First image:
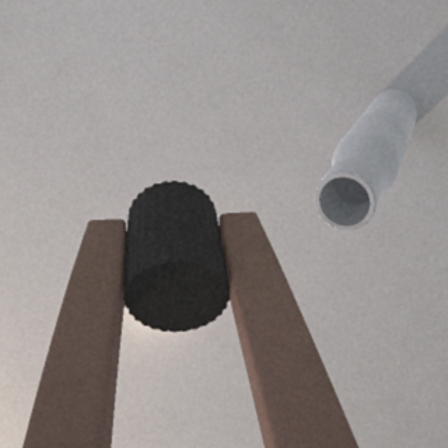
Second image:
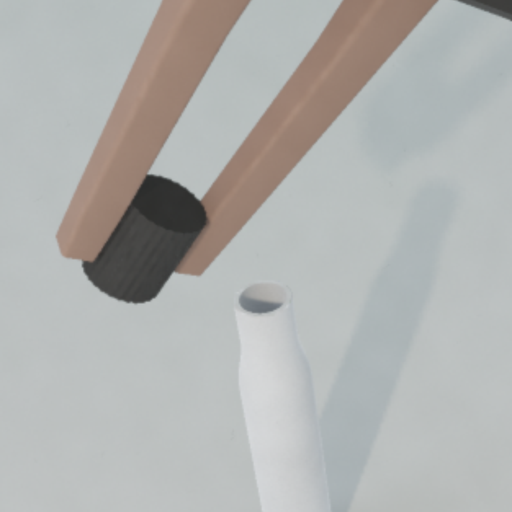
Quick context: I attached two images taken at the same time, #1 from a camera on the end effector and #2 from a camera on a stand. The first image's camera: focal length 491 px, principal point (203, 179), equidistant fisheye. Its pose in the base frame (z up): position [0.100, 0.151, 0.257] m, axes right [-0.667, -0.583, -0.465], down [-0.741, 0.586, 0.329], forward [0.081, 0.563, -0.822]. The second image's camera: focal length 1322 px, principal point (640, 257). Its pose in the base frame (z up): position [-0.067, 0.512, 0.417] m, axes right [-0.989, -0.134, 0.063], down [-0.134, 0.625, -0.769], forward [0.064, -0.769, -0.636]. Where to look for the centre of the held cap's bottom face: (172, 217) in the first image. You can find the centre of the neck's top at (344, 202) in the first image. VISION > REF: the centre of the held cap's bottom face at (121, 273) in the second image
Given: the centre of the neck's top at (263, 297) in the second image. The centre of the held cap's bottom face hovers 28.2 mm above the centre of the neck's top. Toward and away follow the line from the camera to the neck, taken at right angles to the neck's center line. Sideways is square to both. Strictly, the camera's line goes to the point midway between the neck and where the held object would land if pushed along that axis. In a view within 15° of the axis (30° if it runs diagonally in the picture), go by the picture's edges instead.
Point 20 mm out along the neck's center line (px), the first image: (327, 231)
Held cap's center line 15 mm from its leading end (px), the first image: (174, 254)
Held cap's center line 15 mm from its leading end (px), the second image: (144, 239)
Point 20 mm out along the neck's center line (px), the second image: (255, 250)
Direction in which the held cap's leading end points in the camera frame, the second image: [-0.61, 0.68, 0.41]
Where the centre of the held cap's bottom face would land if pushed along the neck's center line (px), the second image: (138, 343)
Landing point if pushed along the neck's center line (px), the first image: (218, 182)
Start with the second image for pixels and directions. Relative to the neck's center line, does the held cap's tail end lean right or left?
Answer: Right
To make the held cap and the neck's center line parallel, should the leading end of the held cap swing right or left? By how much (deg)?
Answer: 34 deg right
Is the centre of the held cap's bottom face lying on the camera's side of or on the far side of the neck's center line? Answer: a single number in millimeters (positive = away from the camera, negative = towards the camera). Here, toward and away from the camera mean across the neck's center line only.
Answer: -10.0
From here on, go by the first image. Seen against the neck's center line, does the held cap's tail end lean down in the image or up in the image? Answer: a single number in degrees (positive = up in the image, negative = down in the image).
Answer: -12
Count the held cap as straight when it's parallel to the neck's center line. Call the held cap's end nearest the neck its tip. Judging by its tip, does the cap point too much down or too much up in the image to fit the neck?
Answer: up
